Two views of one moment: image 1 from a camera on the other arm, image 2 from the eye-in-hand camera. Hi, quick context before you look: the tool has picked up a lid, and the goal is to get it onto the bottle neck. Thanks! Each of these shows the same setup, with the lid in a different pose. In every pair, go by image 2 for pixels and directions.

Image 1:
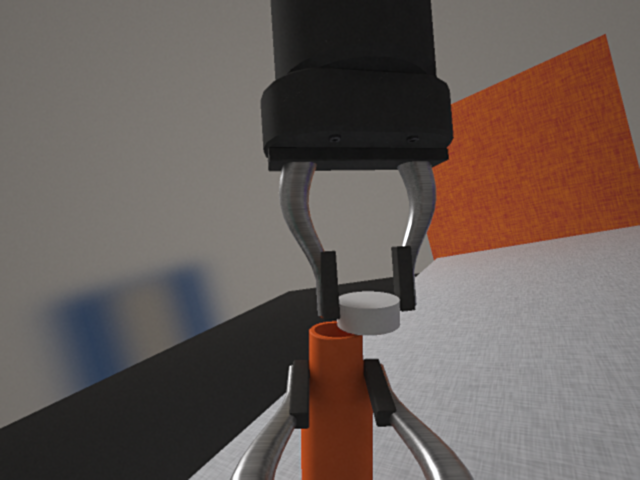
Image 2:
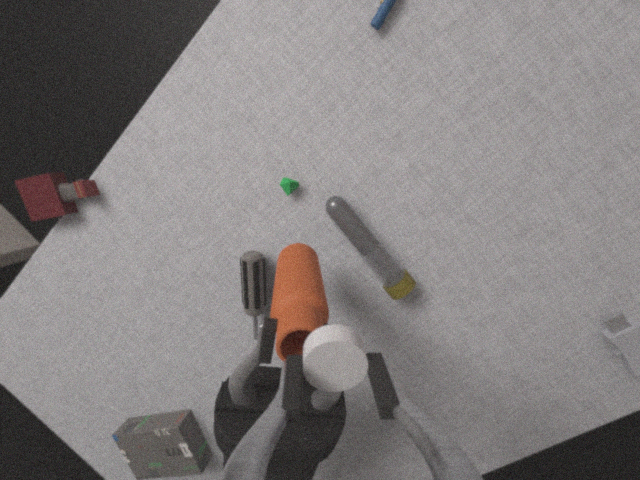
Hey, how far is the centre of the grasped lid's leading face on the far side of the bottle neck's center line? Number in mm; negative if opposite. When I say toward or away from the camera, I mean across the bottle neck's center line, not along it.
2.0
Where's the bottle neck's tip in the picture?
(301, 347)

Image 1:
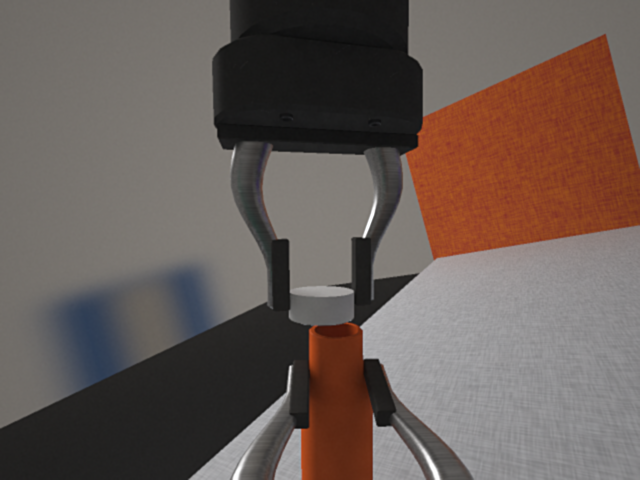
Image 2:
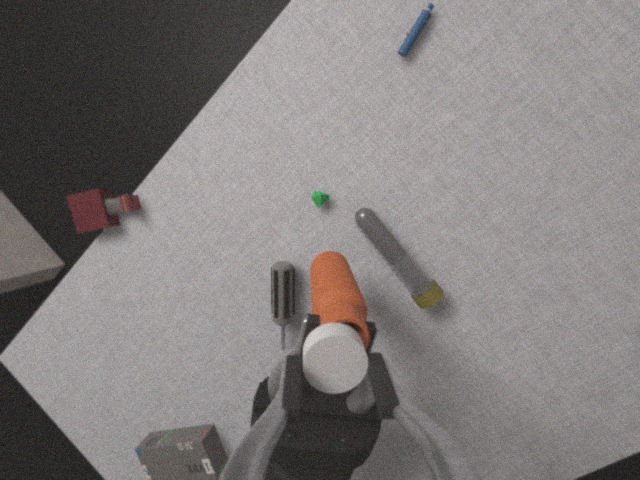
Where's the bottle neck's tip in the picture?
(345, 339)

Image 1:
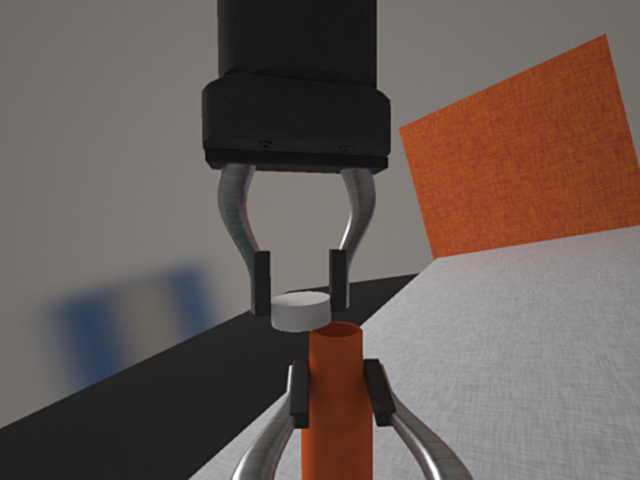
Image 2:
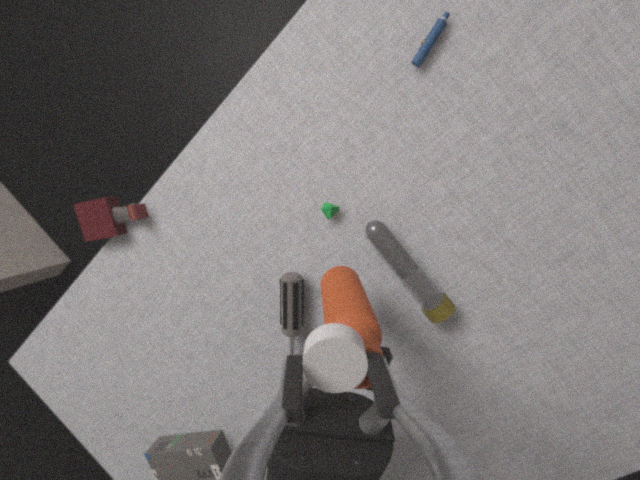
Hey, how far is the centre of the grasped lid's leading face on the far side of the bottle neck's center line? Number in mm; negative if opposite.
-15.4
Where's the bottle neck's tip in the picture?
(362, 369)
